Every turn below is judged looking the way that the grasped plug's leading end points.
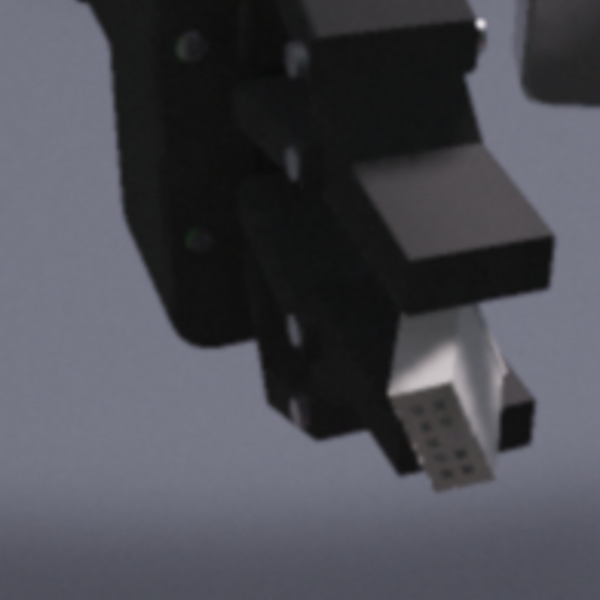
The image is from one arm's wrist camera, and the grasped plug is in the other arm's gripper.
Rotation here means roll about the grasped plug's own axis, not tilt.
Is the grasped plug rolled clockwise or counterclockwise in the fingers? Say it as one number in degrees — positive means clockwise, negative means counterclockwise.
22
